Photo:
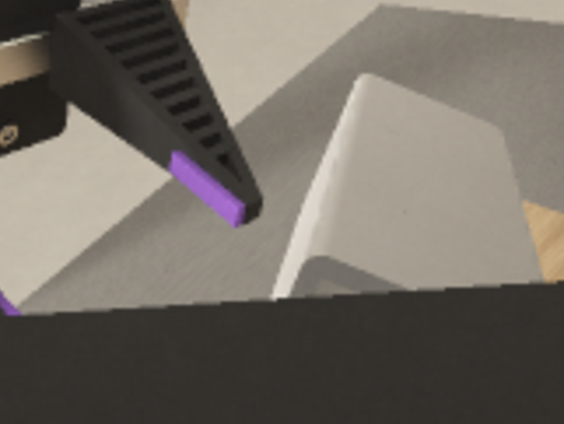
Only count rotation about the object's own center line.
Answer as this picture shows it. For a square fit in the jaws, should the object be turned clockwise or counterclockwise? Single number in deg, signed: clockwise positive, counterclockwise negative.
-27
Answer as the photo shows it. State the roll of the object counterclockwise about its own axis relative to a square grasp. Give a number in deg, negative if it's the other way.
-27
